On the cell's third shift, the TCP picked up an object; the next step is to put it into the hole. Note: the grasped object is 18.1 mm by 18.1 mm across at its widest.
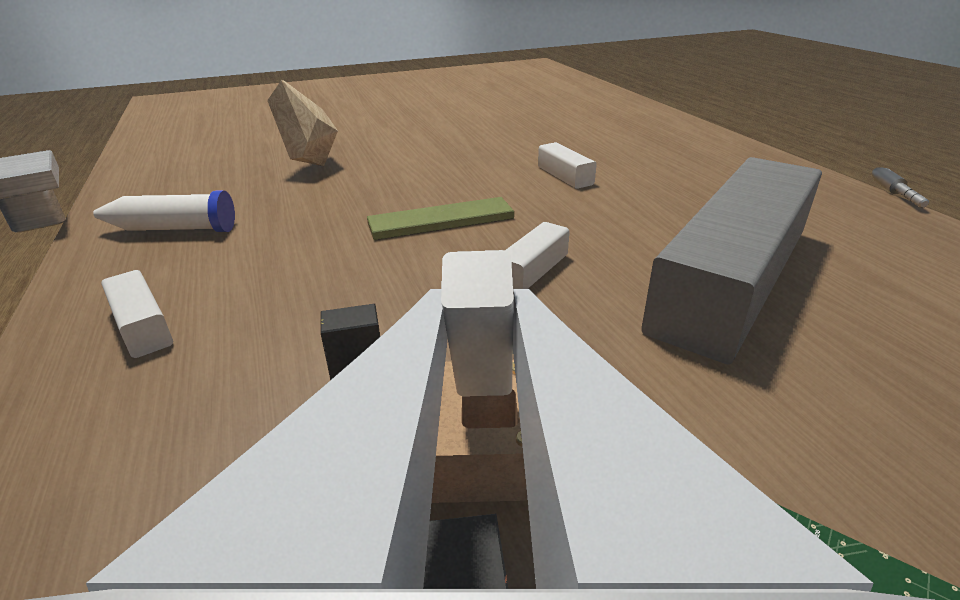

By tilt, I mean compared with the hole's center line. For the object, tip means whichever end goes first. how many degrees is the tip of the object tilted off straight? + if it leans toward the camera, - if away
-21°
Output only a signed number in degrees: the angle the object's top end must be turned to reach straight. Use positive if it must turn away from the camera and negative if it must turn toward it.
21
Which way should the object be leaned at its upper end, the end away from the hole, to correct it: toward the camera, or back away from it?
Back away from it
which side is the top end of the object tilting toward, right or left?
left
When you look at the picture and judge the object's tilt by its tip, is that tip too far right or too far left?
The tip is too far right.
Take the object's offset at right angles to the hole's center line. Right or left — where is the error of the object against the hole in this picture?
Left
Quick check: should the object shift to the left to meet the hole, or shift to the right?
It should shift to the right.
